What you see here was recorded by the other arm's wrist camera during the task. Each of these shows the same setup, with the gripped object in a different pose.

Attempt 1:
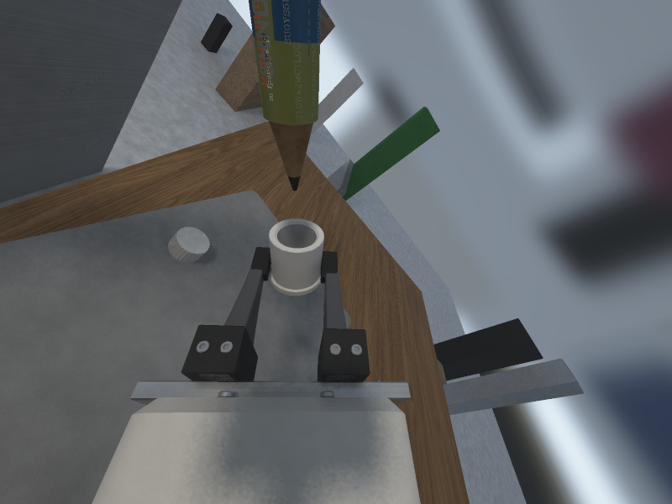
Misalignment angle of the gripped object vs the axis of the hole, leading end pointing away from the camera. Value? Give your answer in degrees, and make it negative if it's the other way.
3
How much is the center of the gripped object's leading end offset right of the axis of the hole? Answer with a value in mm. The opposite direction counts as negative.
-1.3
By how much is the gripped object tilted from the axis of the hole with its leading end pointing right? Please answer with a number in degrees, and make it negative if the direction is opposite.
3
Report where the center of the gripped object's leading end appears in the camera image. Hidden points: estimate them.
(294, 189)
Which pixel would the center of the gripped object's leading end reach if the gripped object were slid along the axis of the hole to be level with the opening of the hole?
(294, 243)
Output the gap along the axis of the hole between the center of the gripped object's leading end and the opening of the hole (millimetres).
29.6 mm

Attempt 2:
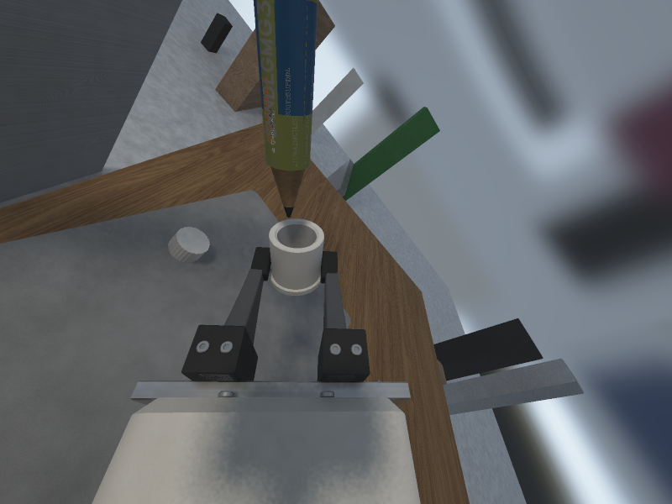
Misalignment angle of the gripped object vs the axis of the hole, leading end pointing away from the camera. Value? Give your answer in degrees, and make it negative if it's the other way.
0
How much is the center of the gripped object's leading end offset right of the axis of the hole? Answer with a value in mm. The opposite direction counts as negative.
-4.2
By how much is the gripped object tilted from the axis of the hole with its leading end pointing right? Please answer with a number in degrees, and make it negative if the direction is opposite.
0
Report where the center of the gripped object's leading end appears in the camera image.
(288, 216)
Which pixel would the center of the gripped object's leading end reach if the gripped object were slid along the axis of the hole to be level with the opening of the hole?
(289, 232)
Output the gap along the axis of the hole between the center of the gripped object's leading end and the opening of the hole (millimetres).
9.9 mm
